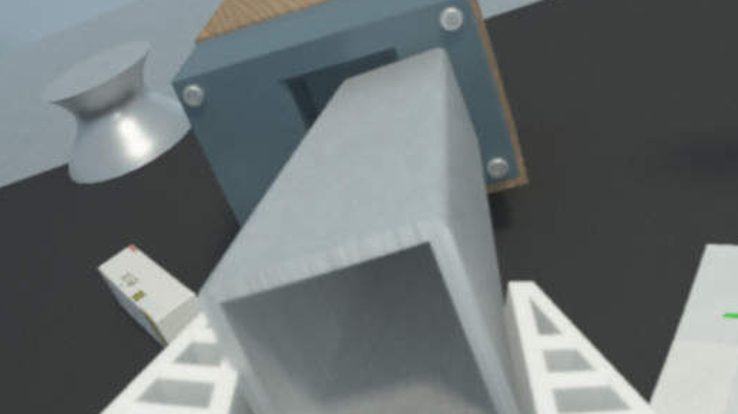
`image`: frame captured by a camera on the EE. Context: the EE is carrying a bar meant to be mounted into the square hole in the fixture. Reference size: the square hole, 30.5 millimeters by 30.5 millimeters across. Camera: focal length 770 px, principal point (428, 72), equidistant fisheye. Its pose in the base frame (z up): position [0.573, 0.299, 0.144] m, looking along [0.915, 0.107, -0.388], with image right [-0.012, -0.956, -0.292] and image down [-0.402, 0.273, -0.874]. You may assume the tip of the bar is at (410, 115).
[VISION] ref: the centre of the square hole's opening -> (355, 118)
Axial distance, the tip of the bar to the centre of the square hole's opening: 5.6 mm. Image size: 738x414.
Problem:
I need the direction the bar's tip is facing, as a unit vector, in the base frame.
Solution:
[0.97, 0.04, -0.24]
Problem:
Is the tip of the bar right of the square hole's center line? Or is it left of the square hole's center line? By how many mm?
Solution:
right, 14.9 mm
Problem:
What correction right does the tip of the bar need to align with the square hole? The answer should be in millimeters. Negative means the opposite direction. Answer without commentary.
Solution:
-14.9
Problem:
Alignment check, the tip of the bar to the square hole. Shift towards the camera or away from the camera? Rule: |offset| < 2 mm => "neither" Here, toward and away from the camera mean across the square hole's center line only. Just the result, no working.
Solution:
away
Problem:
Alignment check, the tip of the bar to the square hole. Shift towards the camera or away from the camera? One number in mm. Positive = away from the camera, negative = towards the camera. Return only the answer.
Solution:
5.4
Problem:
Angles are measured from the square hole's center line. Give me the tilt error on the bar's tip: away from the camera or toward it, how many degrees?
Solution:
Away from the camera, 14°
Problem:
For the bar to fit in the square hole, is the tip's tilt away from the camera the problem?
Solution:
Yes
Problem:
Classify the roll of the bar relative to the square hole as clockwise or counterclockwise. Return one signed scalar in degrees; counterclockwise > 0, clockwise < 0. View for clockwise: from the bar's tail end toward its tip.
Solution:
3
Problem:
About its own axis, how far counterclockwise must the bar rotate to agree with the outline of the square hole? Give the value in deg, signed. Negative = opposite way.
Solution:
-3
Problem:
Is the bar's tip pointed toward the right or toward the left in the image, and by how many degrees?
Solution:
Toward the right, 3°
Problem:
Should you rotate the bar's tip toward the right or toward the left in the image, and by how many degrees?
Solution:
Toward the left, 3°
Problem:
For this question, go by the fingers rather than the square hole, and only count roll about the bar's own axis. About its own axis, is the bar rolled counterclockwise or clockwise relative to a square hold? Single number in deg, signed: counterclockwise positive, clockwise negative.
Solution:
21
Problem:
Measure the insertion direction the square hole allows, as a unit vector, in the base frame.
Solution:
[1.00, 0.00, 0.00]
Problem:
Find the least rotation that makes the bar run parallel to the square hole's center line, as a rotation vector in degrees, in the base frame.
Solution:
[0, -14, -2]
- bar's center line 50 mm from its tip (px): (399, 169)
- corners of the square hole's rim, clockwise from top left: (285, 86), (390, 55), (423, 149), (323, 176)
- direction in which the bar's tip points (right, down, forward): [0.02, -0.17, 0.98]
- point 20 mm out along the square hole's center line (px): (349, 154)
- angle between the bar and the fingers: 22 degrees
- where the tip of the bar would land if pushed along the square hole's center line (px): (410, 106)
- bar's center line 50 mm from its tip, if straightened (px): (408, 220)
